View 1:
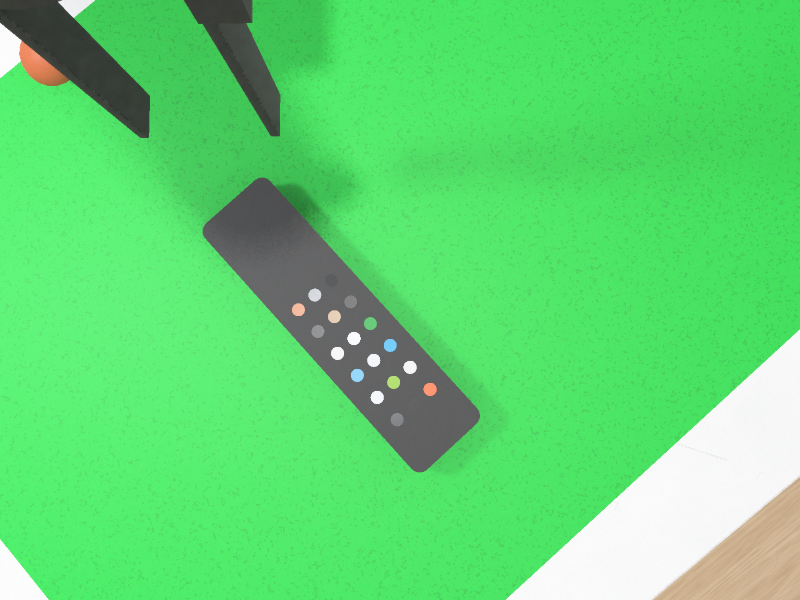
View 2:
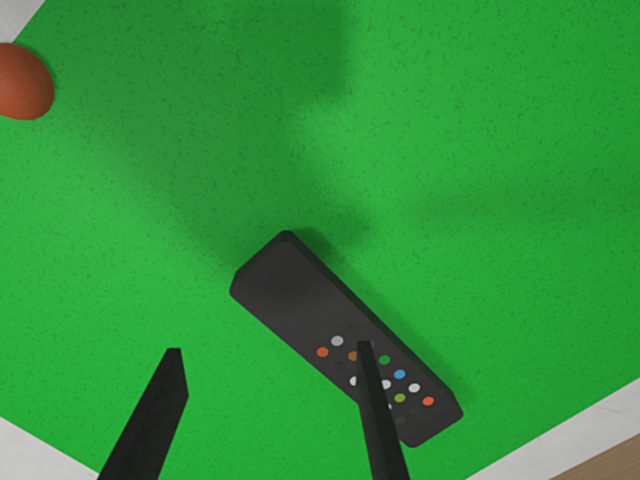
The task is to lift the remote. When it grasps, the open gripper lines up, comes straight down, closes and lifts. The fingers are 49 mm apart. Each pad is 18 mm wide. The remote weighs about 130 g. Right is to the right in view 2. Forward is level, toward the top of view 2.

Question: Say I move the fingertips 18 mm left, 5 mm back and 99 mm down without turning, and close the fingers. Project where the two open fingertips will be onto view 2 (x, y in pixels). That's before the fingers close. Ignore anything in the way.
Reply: (207, 251) and (296, 249)

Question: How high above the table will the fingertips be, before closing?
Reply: 16 mm

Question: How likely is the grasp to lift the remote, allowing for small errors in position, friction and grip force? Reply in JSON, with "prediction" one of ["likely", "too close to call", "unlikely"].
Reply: {"prediction": "unlikely"}

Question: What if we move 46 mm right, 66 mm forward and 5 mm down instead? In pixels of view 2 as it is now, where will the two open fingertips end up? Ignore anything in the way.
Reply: (348, 128) and (546, 126)

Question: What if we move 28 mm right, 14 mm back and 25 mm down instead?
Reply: (287, 349) and (416, 344)

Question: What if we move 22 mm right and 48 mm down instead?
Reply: (274, 287) and (390, 283)
